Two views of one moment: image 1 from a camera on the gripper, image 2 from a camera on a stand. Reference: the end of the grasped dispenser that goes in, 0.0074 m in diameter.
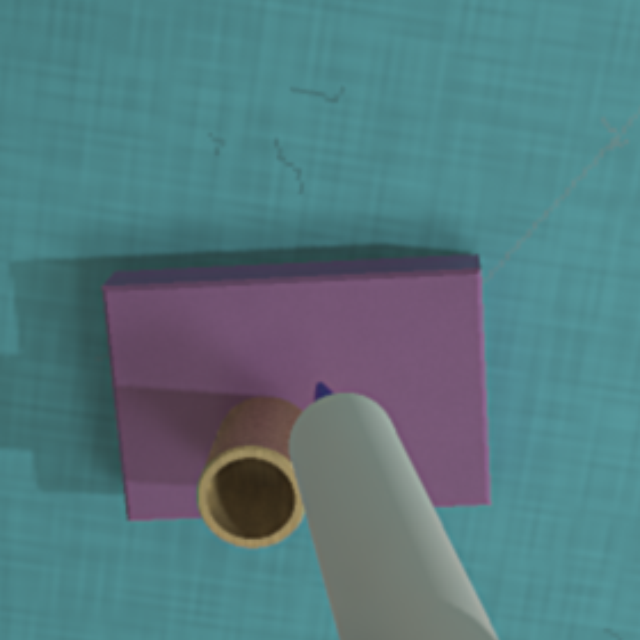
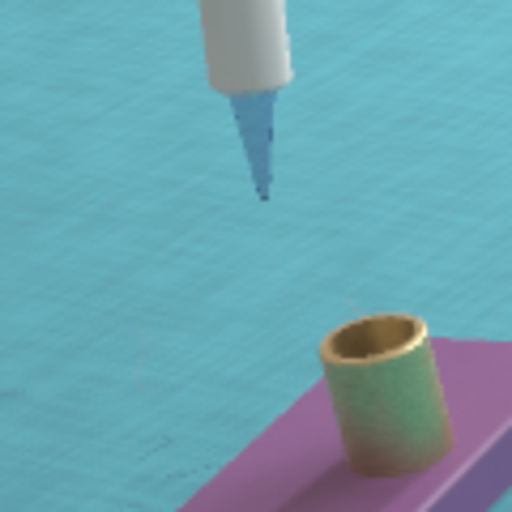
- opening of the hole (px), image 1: [251, 498]
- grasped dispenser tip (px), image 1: [320, 387]
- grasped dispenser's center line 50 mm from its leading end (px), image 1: [390, 571]
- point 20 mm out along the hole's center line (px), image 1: [231, 565]
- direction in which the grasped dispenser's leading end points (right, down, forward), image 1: [-0.21, -0.20, 0.96]
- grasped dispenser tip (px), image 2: [264, 199]
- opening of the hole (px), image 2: [371, 337]
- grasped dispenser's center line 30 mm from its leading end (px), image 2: [242, 12]
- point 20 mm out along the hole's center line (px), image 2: [342, 221]
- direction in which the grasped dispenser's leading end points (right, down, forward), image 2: [0.05, 0.96, 0.28]
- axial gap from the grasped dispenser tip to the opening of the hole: 16.1 mm
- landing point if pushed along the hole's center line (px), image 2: [288, 290]
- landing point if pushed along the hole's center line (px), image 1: [329, 346]
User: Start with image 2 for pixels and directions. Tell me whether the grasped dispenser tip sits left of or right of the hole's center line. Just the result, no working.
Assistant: left
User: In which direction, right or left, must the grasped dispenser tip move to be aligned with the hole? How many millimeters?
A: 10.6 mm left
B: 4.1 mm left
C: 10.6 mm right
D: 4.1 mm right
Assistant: C
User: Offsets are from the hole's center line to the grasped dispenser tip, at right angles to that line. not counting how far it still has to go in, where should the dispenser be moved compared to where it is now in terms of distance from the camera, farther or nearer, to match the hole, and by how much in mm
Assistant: nearer, 25.1 mm
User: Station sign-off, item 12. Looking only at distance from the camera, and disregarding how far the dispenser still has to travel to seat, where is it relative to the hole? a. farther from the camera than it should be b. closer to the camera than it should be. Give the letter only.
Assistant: a
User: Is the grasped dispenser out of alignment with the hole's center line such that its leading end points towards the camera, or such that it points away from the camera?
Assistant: towards
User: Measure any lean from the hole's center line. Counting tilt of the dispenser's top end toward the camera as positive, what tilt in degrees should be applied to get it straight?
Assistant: 10°
